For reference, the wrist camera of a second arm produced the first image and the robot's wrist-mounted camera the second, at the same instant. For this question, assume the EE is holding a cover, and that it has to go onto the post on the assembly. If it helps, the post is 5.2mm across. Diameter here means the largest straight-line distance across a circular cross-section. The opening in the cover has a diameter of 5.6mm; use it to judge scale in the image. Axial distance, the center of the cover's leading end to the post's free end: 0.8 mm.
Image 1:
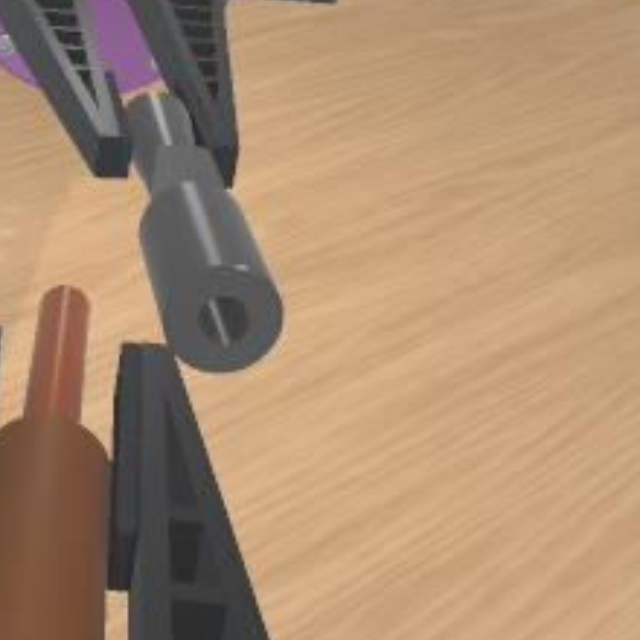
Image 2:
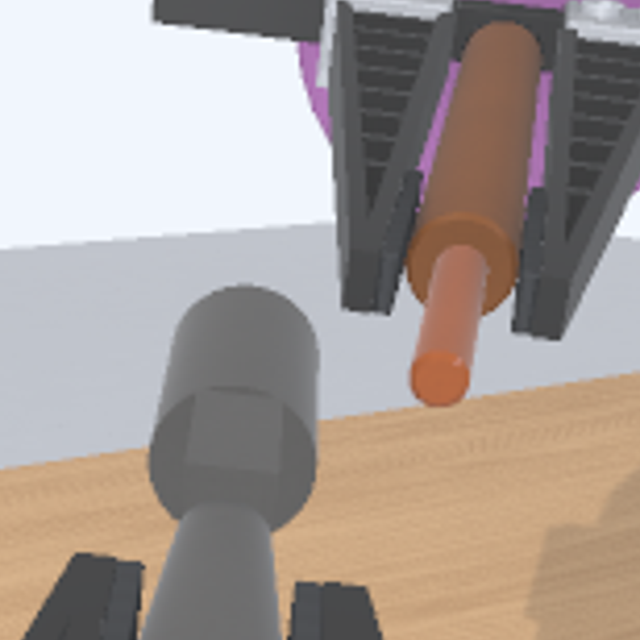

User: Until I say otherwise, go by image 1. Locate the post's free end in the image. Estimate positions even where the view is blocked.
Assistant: (65, 305)
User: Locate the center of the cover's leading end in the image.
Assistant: (223, 321)
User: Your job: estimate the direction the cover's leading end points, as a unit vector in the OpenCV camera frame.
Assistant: [0.05, 0.43, -0.90]
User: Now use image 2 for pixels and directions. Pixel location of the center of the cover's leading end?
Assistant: (244, 355)
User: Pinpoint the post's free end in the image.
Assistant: (438, 381)
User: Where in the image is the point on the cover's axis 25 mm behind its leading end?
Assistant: (232, 465)
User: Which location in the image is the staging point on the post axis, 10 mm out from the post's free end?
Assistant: (430, 423)
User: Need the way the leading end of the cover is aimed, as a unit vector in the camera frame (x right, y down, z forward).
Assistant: [0.09, -0.39, 0.92]
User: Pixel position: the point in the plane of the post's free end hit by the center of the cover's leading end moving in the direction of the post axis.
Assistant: (246, 352)
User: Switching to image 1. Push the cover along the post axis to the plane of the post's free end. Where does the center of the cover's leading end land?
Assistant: (224, 324)
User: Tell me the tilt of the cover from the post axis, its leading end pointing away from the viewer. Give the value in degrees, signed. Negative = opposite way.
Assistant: 1
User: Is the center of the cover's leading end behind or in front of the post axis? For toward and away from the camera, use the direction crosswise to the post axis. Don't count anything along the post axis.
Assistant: Behind
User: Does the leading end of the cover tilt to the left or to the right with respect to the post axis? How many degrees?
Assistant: Right, 6°
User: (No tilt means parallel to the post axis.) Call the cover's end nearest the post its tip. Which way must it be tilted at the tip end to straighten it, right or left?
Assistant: left
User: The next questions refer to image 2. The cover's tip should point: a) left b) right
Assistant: b
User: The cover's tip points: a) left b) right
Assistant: a
